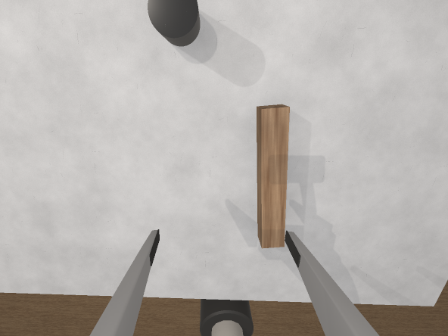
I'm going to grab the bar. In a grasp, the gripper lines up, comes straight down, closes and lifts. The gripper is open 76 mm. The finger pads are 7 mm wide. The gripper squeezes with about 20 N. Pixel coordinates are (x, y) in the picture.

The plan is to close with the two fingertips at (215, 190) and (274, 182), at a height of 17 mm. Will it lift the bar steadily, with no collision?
No
